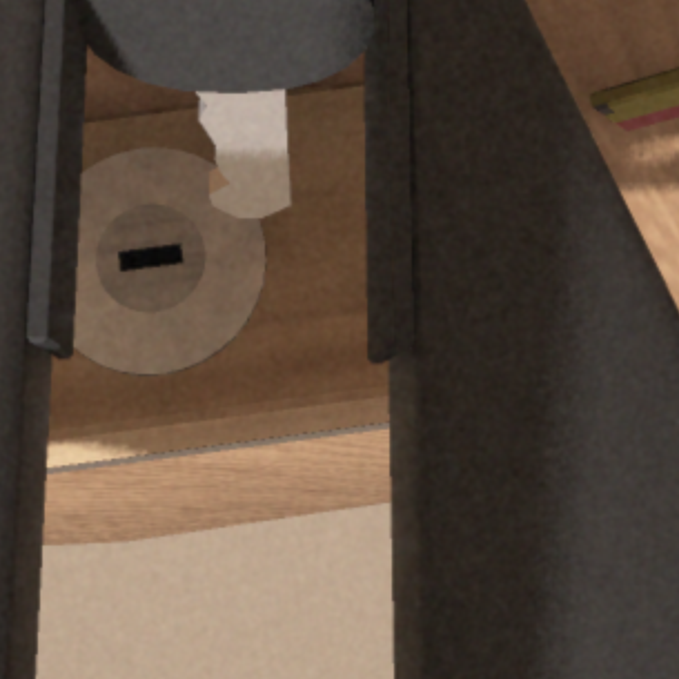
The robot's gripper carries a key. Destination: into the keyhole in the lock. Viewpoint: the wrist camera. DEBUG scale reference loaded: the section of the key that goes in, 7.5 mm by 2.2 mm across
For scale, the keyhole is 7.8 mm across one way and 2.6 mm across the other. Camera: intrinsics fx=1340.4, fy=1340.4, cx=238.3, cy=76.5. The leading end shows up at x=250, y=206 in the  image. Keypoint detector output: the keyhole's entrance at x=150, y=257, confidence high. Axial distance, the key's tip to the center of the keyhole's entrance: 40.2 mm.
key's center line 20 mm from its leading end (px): x=238, y=111
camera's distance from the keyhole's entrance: 16.6 cm
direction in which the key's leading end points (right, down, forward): [0.05, 0.46, 0.89]
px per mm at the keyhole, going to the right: 8.2
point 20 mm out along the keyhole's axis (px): x=129, y=216
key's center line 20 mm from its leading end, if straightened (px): x=239, y=140
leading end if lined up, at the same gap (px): x=102, y=162
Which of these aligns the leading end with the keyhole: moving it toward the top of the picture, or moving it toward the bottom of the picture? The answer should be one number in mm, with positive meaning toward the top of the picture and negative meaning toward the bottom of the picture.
4.5
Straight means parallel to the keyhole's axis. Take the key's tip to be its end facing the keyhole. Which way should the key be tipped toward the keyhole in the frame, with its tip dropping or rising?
rising
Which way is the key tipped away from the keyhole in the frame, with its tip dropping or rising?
dropping
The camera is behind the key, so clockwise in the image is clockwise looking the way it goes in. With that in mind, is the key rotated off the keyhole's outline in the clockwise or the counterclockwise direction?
It's rotated off in the clockwise direction.
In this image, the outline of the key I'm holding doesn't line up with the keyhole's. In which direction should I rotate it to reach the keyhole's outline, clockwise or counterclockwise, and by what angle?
Counterclockwise, 7.4°.
